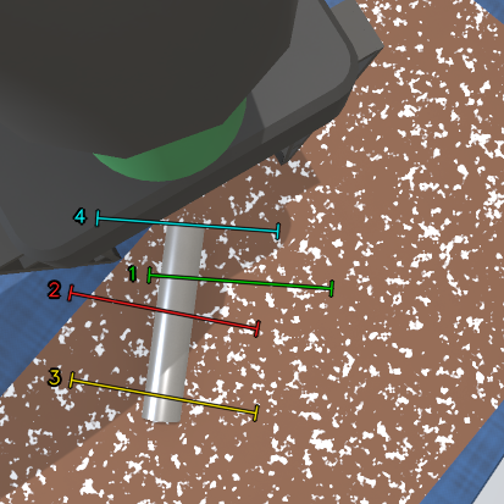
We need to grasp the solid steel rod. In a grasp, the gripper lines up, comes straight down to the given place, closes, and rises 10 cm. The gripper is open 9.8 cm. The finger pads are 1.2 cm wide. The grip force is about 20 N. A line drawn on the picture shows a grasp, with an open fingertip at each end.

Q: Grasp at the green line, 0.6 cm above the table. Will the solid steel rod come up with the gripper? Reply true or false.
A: true
